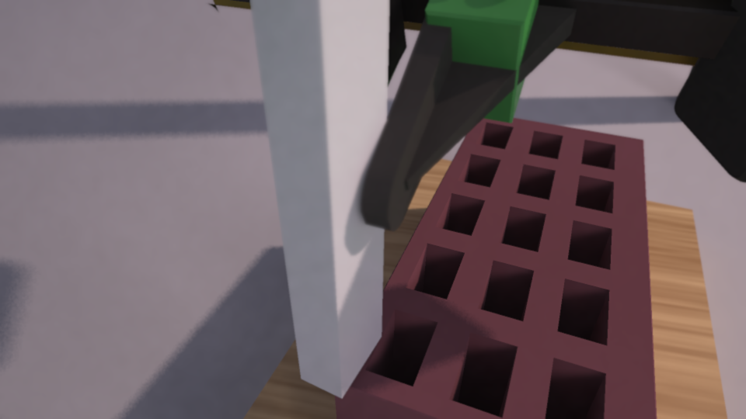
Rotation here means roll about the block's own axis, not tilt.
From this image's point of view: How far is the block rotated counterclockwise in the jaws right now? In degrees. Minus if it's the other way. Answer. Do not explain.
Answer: -5

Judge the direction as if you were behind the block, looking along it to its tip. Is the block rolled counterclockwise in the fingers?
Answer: no
